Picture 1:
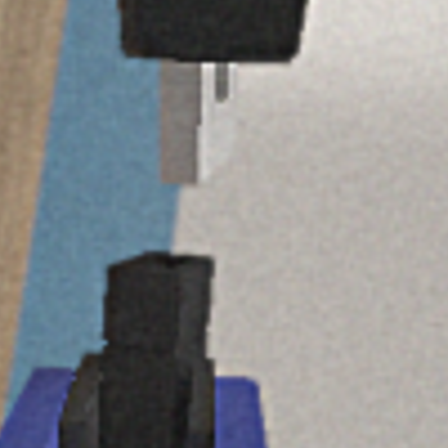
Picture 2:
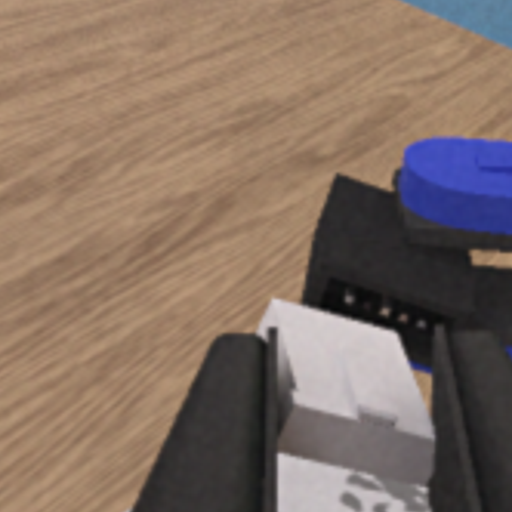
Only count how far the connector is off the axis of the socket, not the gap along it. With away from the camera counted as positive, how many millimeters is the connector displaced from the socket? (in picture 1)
5.7 mm
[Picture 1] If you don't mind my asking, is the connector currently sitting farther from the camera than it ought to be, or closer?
farther
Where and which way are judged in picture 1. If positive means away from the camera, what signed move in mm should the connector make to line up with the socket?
-5.7 mm
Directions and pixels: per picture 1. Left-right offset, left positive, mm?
-2.9 mm
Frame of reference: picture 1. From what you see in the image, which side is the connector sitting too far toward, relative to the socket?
The right
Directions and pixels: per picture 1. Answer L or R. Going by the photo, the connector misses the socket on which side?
R
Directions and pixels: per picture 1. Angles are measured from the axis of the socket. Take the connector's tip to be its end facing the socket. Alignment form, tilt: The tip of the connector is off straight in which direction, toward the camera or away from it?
The tip is off straight by 14° away from the camera.
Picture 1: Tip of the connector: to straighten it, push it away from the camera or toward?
Toward
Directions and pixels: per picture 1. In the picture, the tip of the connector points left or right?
right
